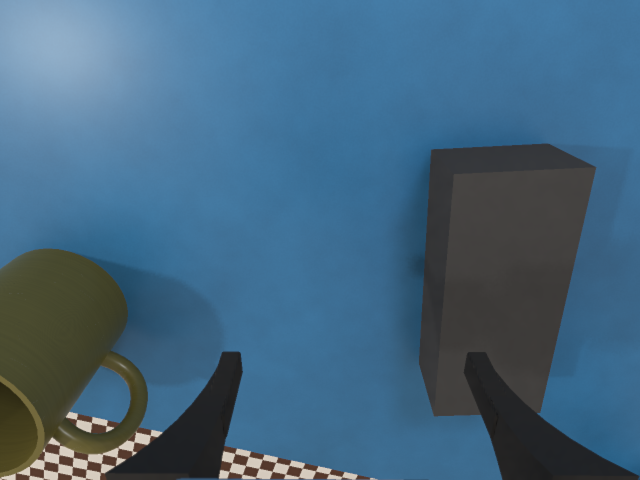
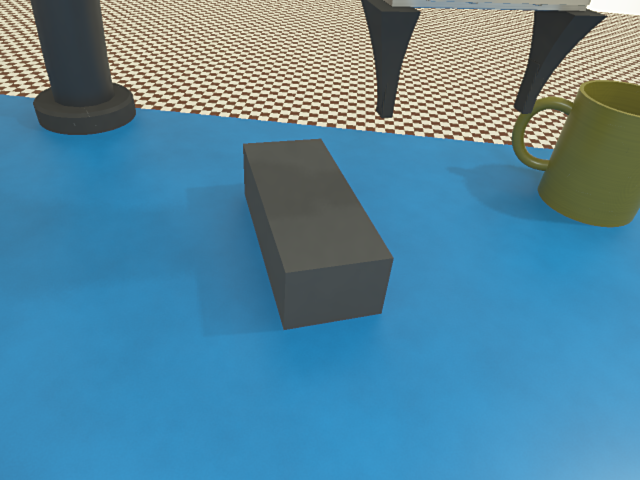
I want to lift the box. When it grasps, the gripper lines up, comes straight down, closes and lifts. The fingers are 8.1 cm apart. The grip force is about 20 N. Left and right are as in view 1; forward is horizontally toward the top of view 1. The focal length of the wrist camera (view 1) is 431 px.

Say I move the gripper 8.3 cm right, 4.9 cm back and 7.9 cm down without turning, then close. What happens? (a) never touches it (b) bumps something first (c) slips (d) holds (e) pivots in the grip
d

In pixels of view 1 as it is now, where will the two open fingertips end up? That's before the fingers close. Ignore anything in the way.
(415, 335) and (556, 335)

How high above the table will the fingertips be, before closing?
2.7 cm

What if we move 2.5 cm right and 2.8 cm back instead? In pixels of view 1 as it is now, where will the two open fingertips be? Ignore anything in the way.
(311, 418) and (519, 418)

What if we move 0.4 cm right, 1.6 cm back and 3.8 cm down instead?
(267, 332) and (443, 332)

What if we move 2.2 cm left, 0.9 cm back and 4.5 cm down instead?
(212, 311) and (385, 311)

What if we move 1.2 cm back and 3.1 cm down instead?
(256, 334) and (440, 335)

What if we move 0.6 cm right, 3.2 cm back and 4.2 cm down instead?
(275, 354) and (442, 354)

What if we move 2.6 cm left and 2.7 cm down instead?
(192, 316) and (384, 317)
